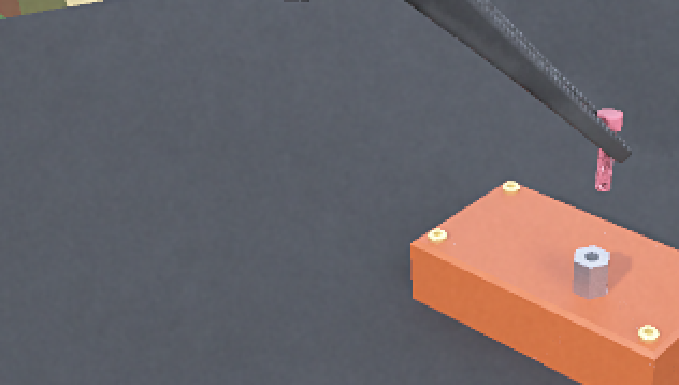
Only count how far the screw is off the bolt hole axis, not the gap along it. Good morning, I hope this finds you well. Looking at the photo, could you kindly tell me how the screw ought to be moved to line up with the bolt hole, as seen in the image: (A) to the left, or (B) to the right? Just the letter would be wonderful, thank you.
A
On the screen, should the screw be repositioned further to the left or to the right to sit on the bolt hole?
It should be repositioned further to the left.
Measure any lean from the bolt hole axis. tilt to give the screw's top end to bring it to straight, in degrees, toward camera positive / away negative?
+6°
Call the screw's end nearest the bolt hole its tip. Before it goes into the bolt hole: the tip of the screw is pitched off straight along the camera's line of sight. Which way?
Toward the lens
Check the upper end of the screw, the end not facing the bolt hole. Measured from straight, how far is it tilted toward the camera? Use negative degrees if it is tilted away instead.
-6°
